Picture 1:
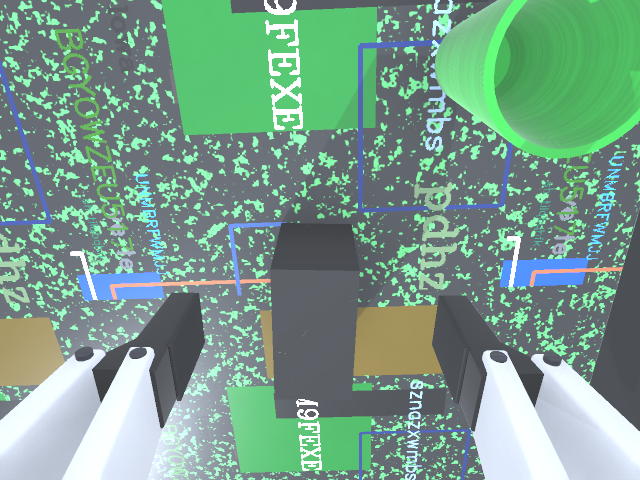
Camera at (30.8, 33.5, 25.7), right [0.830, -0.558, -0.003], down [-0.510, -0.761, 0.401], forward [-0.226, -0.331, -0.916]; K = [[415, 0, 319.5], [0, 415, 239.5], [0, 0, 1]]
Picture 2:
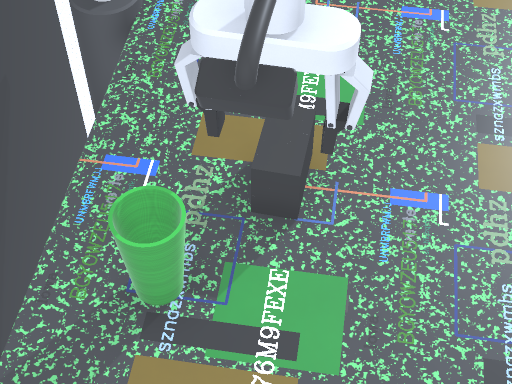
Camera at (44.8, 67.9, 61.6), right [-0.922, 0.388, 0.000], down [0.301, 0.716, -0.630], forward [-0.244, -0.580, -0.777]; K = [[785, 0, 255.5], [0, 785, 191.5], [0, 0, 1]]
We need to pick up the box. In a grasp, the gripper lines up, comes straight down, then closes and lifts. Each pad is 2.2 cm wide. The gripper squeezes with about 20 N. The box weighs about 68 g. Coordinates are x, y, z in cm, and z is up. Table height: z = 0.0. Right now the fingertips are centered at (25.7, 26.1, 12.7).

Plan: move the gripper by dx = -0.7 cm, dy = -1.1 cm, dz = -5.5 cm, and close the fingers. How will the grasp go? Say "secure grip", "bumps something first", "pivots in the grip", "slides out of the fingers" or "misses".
misses
